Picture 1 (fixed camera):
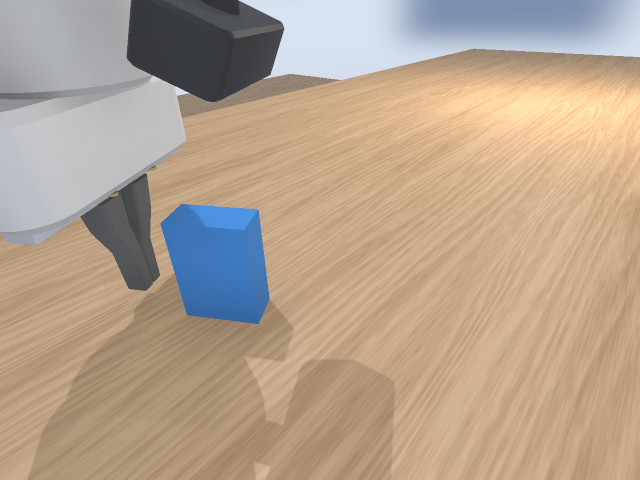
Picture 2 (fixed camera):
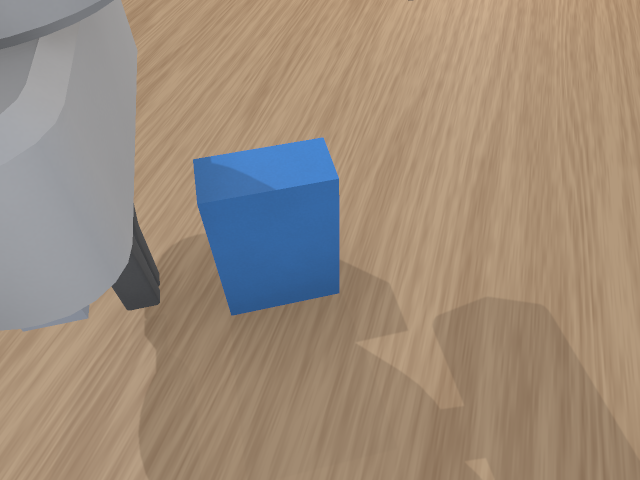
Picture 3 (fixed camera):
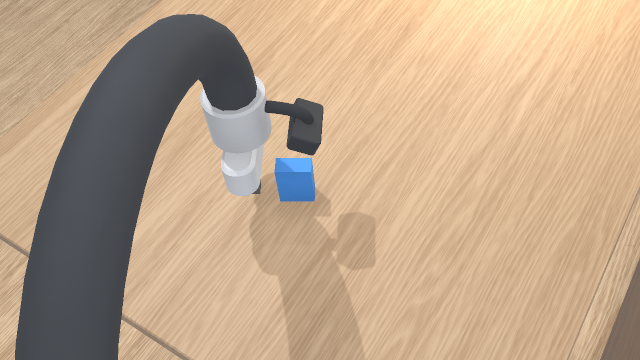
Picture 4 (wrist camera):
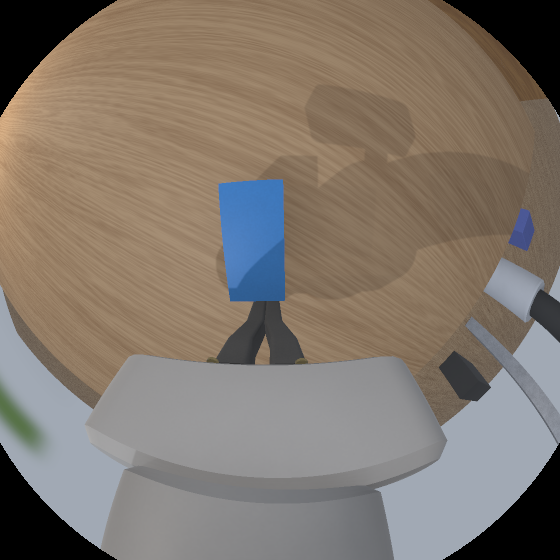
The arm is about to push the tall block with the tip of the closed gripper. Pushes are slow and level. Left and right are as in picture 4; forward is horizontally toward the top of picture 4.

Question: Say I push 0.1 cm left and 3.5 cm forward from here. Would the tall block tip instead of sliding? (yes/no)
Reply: no
